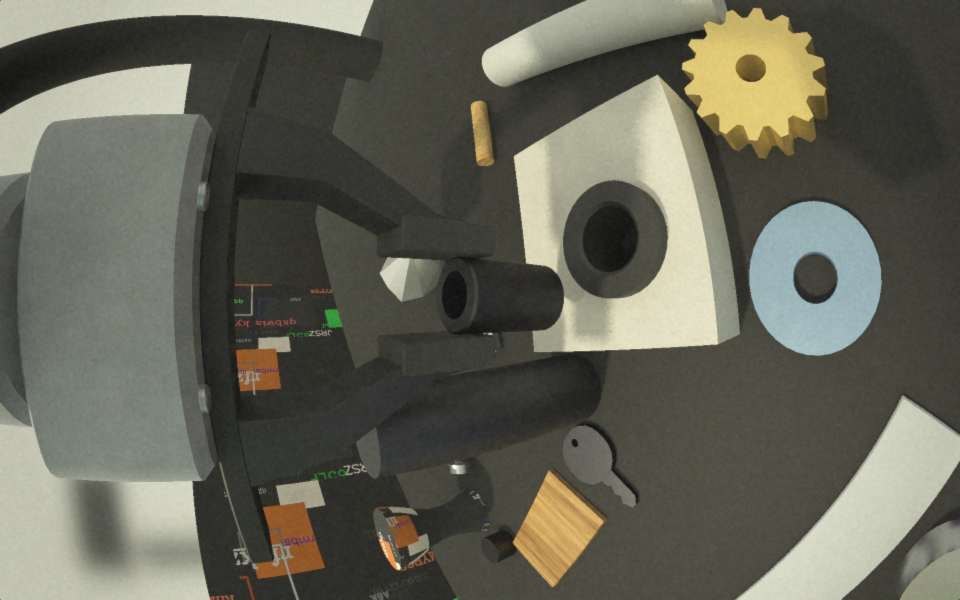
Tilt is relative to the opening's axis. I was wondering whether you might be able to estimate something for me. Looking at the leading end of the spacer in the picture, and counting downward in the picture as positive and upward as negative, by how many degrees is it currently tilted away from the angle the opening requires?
+2°
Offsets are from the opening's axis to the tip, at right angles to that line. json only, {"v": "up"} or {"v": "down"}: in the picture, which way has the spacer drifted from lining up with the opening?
{"v": "down"}
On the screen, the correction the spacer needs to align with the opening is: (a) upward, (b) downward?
(a) upward
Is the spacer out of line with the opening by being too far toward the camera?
No
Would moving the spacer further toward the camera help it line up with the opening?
Yes
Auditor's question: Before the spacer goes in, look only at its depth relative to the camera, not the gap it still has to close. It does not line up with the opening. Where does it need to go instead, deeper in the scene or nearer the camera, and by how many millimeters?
Nearer the camera, 14.2 mm
